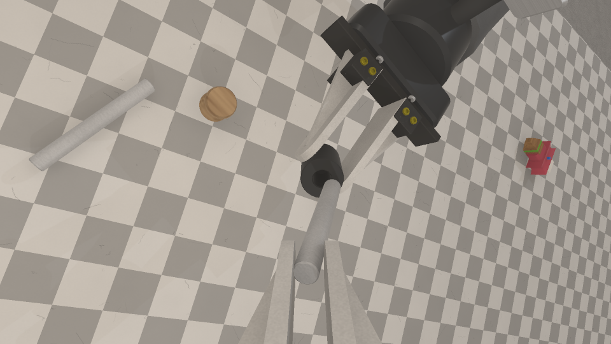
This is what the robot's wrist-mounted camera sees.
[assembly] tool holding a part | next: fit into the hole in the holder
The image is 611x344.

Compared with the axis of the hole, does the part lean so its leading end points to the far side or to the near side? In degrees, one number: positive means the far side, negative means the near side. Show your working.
Leading end at [332, 186]
50 mm back along its center line: [318, 231]
If it were straight, that would be at [339, 238]
The difference has a component of 7.3 px to the near side
At about 1.99 px/mm, that's 7.3 / 1.99 = 3.7 mm
Its tail end leans asin(3.7 / 50) = 4° that way, so its leading end points to the far side
So: 4
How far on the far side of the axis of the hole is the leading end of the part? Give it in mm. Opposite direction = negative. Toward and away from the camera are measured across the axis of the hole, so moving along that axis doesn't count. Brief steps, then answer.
Leading end at [332, 186], hole at [322, 179]
Gap along the axis ≈ 0.9 mm
Pushed straight in, it lands at [332, 186]
Its miss has a component of 8.2 px to the far side
Scale that way ≈ 1.62 px/mm
Offset = 8.2 / 1.62 = 5.1 mm
So: 5.1
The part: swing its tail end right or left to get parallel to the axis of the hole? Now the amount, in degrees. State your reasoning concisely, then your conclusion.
Leading end at [332, 186]
50 mm back along its center line: [318, 231]
If it were straight, that would be at [339, 238]
The difference has a component of 20.4 px left
At about 2.36 px/mm, that's 20.4 / 2.36 = 8.6 mm
Its tail end leans asin(8.6 / 50) = 10° that way, so its leading end points right
So: Right, 10 deg
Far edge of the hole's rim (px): [323, 187]
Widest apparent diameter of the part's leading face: 15 px
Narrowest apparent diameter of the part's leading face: 14 px
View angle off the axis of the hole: 25 deg
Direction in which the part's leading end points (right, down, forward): [0.19, -0.34, 0.92]
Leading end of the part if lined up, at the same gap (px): [322, 179]
